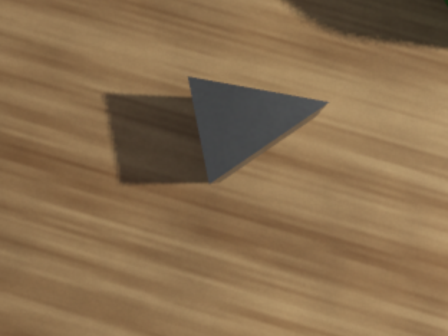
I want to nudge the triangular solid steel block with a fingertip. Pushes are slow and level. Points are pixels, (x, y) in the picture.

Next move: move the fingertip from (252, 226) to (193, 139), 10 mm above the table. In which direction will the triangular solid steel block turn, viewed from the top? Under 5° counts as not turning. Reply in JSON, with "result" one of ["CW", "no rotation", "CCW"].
{"result": "CW"}

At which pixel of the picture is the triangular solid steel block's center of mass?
(244, 127)

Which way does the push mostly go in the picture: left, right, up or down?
up
